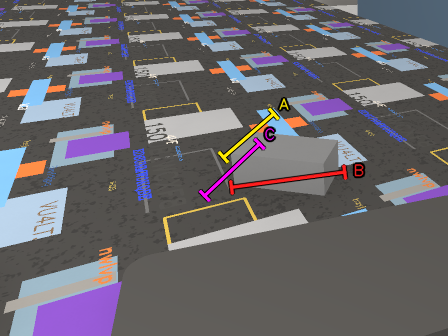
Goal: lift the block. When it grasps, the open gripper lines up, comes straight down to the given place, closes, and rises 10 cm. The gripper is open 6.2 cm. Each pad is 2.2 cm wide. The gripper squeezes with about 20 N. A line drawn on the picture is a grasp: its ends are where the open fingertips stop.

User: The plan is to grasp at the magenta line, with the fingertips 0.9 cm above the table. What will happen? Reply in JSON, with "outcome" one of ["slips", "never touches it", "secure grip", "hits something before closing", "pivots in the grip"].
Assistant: {"outcome": "secure grip"}
